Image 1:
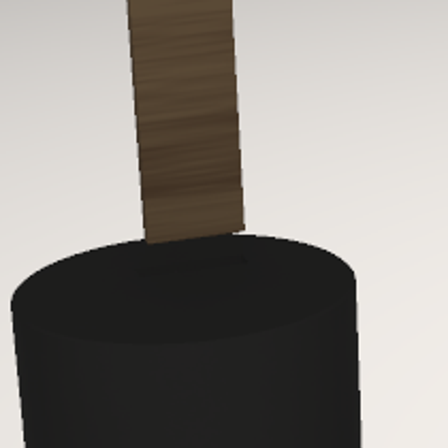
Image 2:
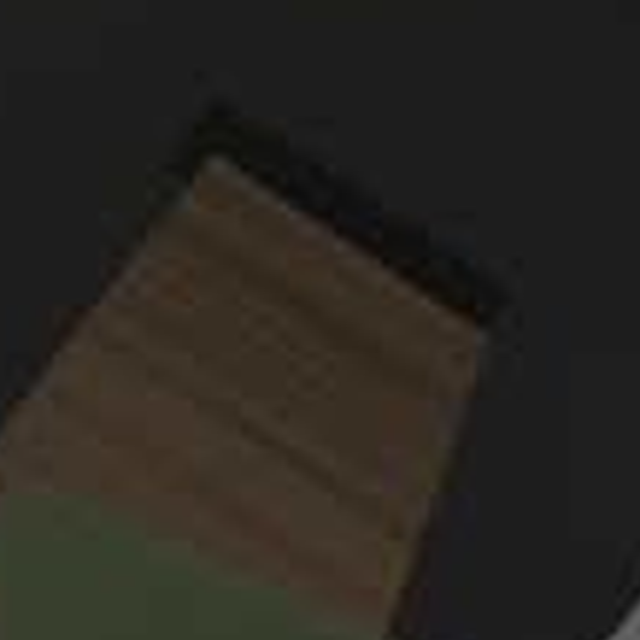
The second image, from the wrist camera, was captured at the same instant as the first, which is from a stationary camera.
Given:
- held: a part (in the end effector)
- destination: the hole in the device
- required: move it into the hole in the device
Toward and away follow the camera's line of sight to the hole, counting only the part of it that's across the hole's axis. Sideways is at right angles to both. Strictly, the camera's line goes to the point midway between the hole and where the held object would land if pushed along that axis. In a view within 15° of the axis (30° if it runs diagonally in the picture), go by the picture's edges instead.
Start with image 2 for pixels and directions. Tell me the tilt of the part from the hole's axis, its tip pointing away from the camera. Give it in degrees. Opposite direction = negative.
0
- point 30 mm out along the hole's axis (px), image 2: (233, 417)
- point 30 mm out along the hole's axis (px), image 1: (179, 88)
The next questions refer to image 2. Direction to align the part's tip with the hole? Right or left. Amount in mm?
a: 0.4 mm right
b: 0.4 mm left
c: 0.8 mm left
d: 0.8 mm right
c
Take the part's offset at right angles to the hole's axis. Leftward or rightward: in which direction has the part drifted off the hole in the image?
Rightward
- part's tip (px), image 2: (335, 267)
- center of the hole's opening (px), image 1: (191, 265)
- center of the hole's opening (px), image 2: (337, 229)
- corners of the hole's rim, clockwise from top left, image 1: (134, 269), (242, 254), (248, 262), (140, 277)
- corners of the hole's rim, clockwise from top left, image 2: (213, 92), (513, 291), (460, 364), (164, 168)
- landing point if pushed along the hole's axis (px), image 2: (350, 240)
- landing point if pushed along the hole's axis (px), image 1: (196, 265)
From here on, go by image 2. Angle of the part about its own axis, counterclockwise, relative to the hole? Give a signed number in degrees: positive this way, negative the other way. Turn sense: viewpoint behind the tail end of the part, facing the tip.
0
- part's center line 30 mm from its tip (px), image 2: (227, 470)
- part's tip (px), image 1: (194, 235)
